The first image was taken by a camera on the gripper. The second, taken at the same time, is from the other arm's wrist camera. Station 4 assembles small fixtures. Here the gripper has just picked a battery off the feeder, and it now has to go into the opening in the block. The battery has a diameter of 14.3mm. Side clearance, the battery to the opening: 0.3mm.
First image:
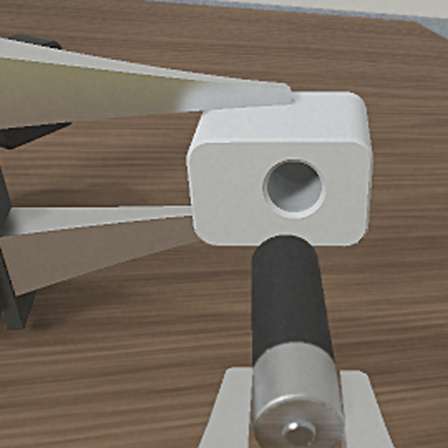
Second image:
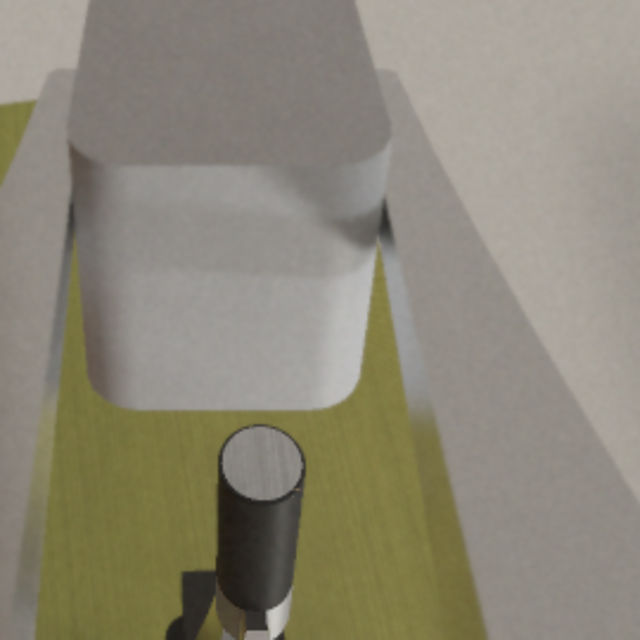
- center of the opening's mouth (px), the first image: (294, 189)
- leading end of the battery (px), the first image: (284, 263)
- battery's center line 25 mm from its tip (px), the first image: (290, 334)
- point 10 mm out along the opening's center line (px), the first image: (293, 206)
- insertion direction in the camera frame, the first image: [0.06, -0.64, 0.77]
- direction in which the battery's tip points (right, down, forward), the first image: [-0.02, -0.63, 0.78]
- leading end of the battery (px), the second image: (261, 462)
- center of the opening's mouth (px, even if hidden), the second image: (232, 240)
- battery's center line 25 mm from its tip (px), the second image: (256, 540)
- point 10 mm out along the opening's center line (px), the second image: (231, 293)
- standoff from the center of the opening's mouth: 47 mm
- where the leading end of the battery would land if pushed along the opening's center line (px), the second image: (275, 242)
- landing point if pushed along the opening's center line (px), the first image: (292, 169)
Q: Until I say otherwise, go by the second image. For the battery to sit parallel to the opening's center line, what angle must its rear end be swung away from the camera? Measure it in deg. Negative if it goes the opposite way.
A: -5
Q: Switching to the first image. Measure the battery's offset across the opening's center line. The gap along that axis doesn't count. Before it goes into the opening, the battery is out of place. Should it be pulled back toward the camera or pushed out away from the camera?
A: Pushed out
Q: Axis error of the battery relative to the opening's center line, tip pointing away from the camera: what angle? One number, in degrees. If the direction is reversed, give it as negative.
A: 1
